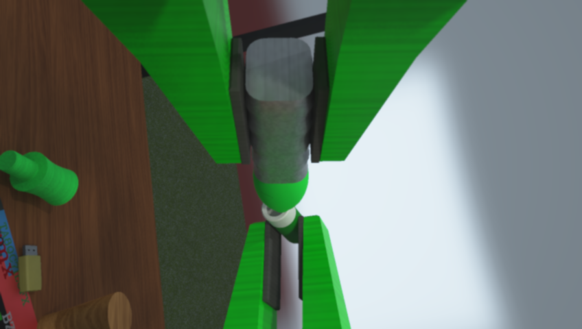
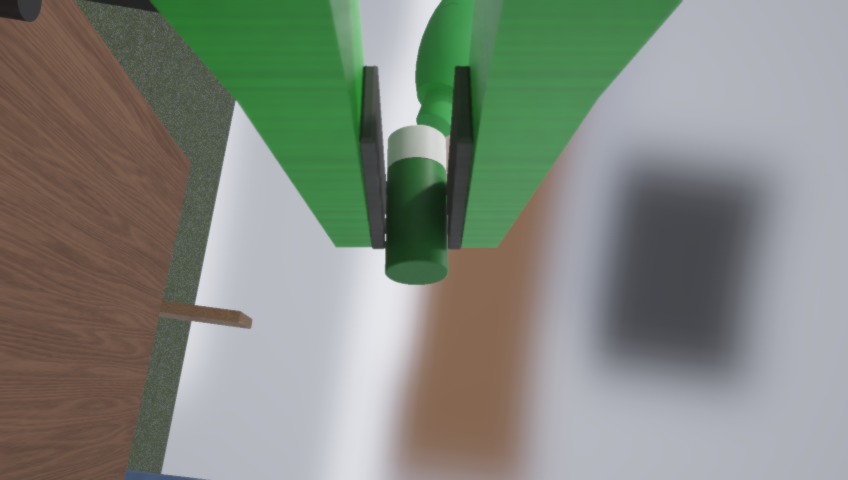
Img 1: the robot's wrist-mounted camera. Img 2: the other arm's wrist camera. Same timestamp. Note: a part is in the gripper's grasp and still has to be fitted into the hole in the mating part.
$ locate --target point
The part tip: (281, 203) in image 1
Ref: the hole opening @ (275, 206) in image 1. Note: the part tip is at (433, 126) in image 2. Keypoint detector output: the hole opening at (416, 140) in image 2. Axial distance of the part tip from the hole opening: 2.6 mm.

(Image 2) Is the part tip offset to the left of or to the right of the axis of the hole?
right
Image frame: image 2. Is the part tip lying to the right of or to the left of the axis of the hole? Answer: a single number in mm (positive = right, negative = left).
2.9
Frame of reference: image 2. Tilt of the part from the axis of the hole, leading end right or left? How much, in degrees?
left, 18°
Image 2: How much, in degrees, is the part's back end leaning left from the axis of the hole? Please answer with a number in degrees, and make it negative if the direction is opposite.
-18
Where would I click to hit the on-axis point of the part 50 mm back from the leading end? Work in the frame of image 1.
(279, 109)
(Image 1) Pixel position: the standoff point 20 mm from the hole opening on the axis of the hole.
(251, 180)
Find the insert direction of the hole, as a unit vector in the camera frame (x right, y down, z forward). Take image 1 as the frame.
[0.31, 0.44, 0.84]
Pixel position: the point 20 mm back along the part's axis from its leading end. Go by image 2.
(467, 38)
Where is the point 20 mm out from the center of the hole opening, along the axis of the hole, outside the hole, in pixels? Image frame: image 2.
(416, 46)
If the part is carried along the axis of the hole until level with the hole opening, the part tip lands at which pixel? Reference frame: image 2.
(433, 139)
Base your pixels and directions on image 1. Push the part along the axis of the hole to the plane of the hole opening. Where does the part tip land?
(284, 206)
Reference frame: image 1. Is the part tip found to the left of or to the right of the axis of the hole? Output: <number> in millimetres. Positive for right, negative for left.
2.9
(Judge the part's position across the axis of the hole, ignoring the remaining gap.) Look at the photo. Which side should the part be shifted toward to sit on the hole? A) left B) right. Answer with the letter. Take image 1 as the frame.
A
